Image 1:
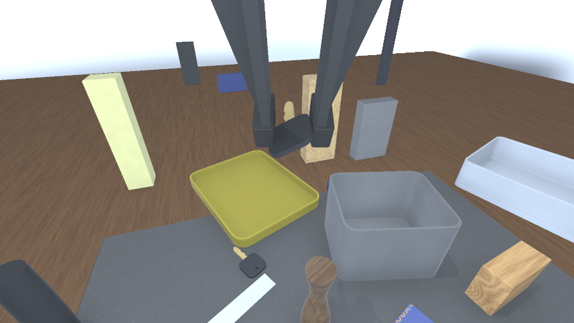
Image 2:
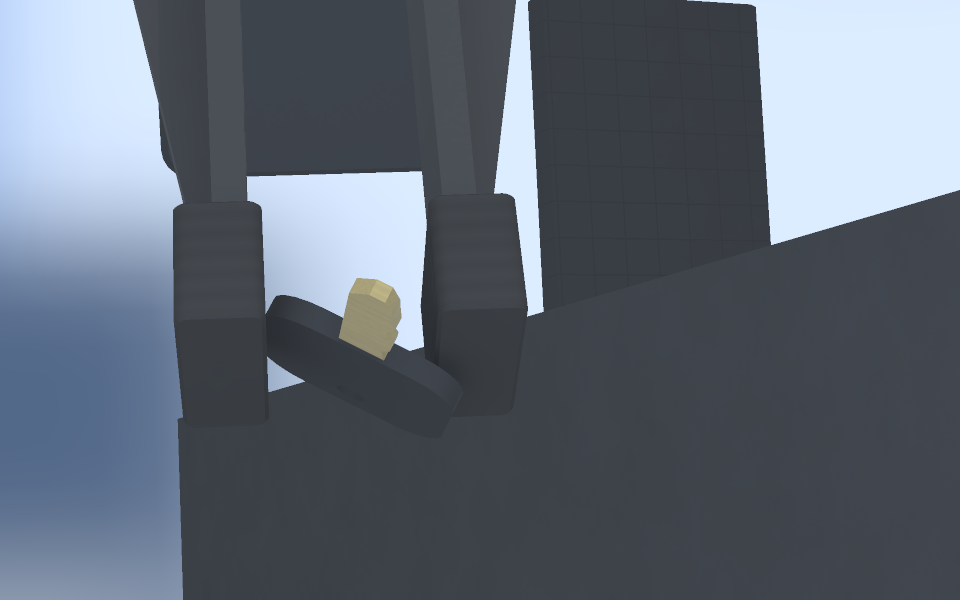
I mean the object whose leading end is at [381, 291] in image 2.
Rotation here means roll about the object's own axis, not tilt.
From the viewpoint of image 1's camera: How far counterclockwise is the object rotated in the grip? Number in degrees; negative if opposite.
+29
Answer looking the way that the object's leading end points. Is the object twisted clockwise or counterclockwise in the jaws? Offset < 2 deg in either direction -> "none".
counterclockwise
